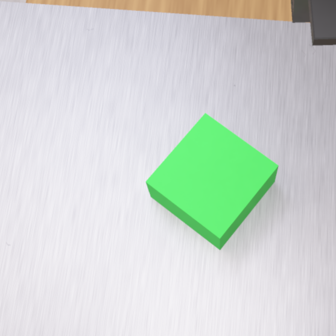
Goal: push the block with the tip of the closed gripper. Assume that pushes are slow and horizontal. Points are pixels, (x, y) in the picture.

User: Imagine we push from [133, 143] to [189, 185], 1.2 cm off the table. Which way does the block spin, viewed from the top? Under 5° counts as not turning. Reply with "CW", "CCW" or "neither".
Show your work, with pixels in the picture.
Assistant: In the picture, it goes mostly right.
The center of mass is at [212, 181].
The push's line passes below the center of mass.
Pushing right, below the center of mass, turns it counterclockwise.
Answer: CCW
